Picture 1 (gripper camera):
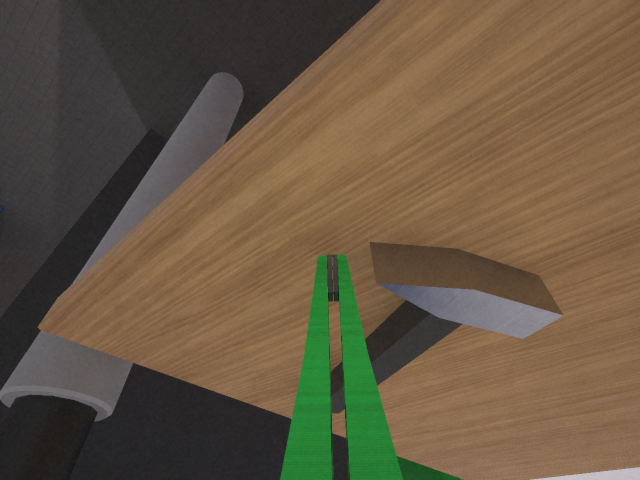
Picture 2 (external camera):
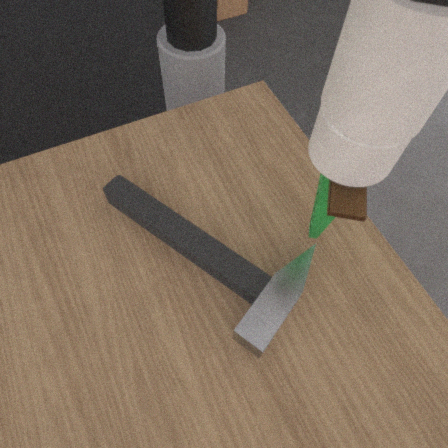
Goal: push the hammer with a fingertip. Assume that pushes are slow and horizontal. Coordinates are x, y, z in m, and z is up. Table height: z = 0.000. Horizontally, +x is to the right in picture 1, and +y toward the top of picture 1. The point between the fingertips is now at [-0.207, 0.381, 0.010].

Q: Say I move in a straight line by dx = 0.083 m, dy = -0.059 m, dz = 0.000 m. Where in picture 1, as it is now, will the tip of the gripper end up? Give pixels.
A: [458, 319]

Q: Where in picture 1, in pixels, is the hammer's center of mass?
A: [460, 300]

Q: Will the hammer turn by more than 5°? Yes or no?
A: Yes
